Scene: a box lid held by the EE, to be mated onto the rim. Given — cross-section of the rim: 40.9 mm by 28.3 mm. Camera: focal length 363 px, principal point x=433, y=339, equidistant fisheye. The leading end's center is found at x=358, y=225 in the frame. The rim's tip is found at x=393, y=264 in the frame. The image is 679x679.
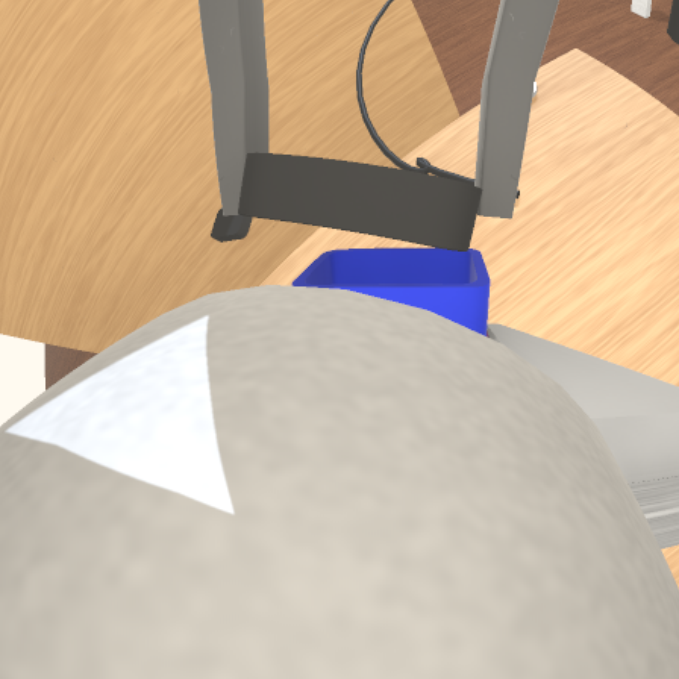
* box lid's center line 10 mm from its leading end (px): x=366, y=181
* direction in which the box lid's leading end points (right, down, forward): [-0.21, 0.92, 0.34]
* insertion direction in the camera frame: [0.00, 0.87, 0.49]
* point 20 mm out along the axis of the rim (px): x=390, y=175
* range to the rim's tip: 8.2 cm
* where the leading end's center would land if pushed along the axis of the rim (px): x=361, y=263
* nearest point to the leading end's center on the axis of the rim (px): x=392, y=225
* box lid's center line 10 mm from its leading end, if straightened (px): x=355, y=181
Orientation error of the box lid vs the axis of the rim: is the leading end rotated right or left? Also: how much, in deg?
14 deg left
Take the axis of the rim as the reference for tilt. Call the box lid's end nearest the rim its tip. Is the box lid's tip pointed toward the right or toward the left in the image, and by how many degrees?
Toward the left, 14°
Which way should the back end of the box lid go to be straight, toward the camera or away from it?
Toward the camera, by 7°.
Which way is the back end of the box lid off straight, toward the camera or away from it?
Away from the camera, by 7°.
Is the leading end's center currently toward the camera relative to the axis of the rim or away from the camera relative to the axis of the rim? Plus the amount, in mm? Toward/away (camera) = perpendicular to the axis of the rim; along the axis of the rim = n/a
2 mm away
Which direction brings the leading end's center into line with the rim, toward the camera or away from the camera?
toward
